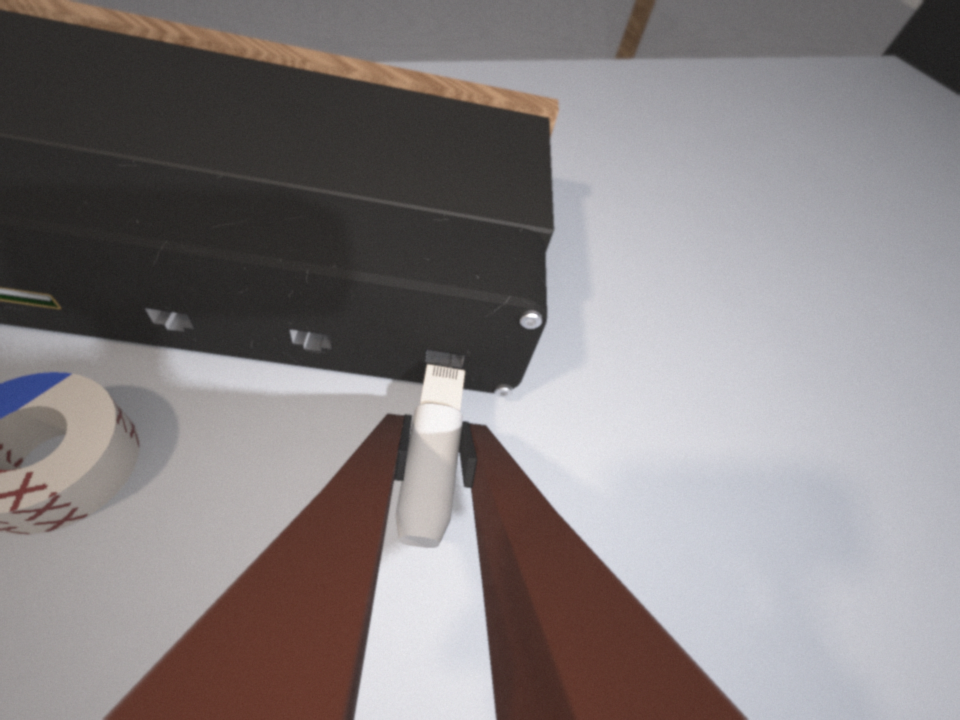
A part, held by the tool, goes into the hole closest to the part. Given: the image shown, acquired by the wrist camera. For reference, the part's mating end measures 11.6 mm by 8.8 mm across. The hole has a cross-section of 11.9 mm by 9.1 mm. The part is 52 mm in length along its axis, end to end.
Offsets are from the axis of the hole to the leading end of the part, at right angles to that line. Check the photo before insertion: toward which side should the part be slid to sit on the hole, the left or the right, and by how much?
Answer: The left, 0.6 mm
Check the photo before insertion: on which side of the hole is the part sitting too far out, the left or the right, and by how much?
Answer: The right, 0.6 mm
